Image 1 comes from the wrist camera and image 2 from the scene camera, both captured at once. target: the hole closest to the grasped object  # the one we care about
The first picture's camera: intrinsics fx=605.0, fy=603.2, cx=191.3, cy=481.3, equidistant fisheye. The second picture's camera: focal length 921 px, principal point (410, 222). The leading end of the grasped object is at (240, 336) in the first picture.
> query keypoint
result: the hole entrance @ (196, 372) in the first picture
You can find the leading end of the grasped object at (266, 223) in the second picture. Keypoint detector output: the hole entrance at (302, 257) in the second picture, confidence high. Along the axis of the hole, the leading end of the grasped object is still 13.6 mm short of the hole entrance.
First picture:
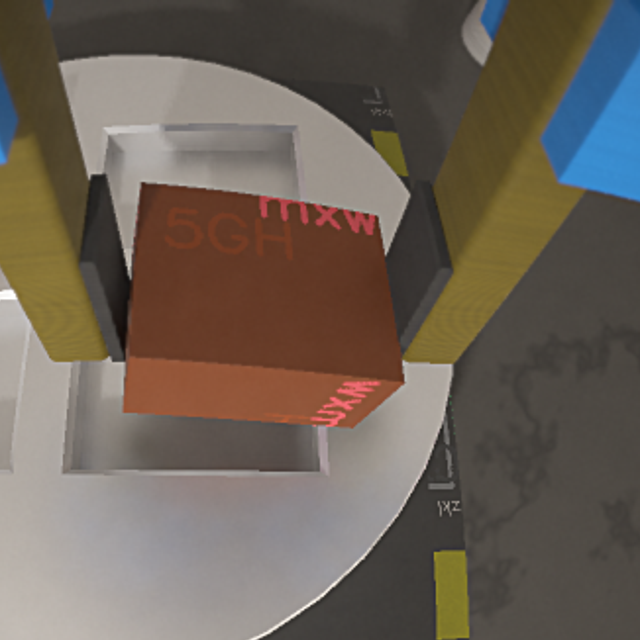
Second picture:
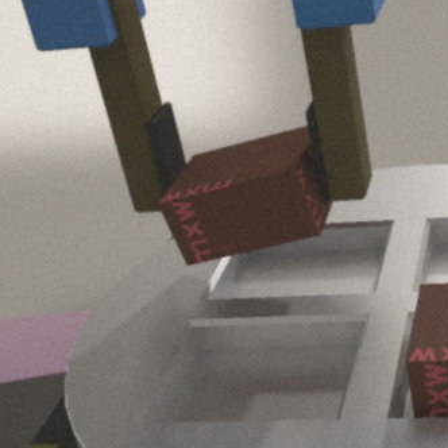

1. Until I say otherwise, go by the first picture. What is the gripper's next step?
Tilt the grasped object's tail end 11° to the left, pivoting on its leading end. Shift the grasped object 8.8 mm to the left. Then push it straight in.
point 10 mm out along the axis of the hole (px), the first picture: (194, 351)
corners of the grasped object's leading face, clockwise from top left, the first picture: (131, 254), (337, 277), (352, 428), (122, 412)
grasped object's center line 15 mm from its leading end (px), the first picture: (260, 295)
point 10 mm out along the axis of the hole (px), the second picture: (296, 230)
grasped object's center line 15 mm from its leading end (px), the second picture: (248, 181)
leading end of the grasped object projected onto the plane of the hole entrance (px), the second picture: (274, 260)
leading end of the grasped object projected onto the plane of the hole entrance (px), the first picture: (237, 367)
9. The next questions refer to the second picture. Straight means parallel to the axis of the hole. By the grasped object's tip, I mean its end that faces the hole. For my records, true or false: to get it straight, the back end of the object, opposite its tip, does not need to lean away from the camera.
True
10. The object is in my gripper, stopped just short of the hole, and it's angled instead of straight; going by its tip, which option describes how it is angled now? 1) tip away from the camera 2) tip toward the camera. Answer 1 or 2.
2
